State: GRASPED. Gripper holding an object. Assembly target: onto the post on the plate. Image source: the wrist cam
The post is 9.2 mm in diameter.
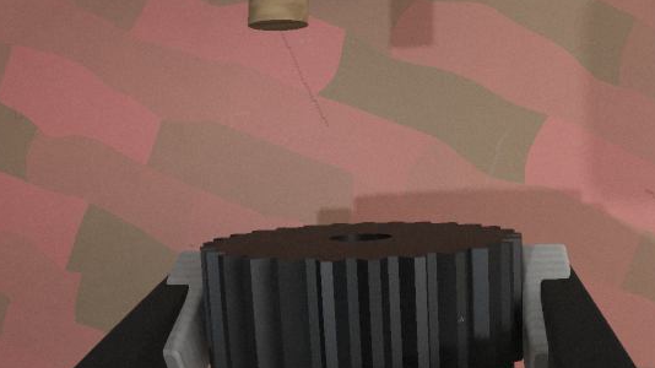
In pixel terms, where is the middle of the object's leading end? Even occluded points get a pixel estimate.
(360,237)

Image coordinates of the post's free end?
(278,25)

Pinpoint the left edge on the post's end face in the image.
(248,26)

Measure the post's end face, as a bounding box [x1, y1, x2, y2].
[248, 19, 308, 30]

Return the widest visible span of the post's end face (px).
60 px

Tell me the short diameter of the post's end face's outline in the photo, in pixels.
11 px

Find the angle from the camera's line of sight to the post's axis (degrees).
79°

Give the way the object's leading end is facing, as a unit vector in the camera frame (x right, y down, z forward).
[-0.02, -1.00, -0.09]

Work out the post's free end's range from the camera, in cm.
10.8 cm

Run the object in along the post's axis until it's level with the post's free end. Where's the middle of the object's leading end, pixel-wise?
(356,23)

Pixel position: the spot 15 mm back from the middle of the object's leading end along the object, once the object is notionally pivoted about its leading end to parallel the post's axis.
(365,334)
